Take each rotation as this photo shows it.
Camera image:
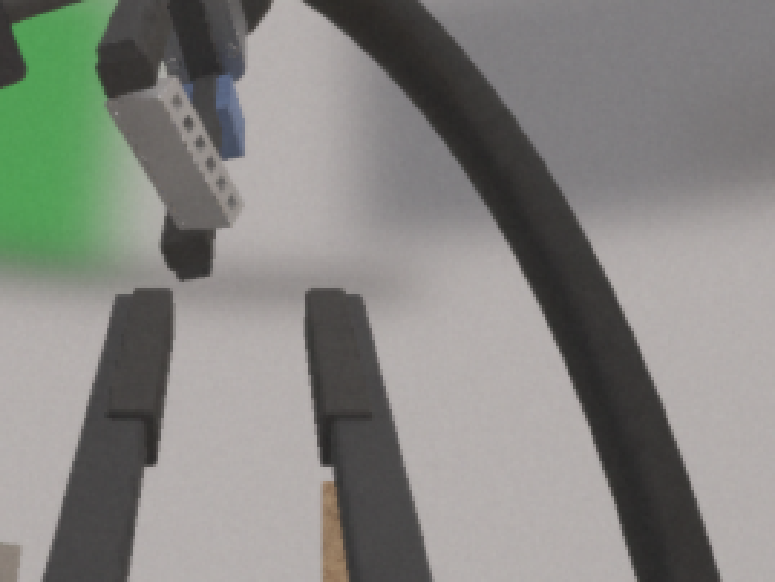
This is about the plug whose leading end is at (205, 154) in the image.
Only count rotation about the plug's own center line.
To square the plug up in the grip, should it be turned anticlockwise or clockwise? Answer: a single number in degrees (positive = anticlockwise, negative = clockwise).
-8.5
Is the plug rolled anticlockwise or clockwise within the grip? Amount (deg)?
8.5 degrees anticlockwise
